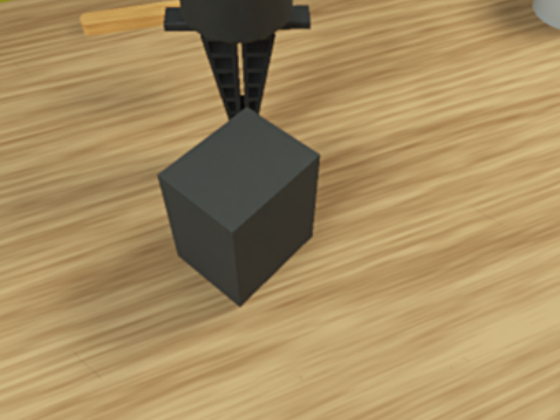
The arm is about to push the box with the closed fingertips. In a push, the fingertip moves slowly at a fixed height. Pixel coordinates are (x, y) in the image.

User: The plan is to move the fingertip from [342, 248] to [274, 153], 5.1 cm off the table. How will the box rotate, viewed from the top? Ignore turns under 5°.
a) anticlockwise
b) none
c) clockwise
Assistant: a

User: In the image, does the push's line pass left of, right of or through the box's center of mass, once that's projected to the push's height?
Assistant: Right of it

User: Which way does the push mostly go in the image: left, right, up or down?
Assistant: up
